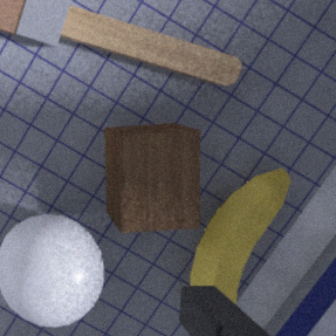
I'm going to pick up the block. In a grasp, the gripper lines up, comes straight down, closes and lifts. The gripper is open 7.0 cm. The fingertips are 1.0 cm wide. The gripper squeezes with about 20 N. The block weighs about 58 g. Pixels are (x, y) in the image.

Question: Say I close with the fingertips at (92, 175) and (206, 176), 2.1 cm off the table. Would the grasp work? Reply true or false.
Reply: true
